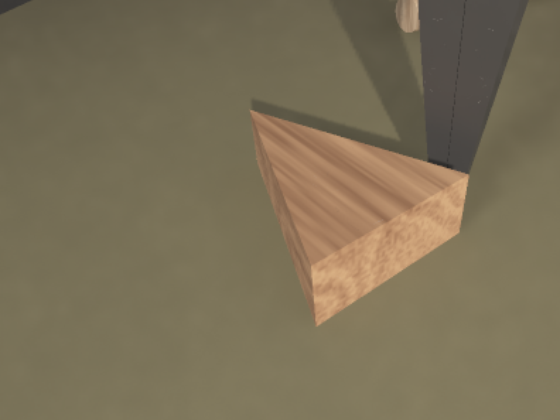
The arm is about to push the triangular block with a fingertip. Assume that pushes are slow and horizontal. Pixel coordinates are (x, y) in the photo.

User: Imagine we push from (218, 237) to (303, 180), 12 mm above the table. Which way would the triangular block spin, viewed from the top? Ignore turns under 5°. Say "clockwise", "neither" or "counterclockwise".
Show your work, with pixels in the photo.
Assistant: In the photo, it goes mostly right.
The center of mass is at (339, 203).
The push's line passes above the center of mass.
Pushing right, above the center of mass, turns it clockwise.
Answer: clockwise
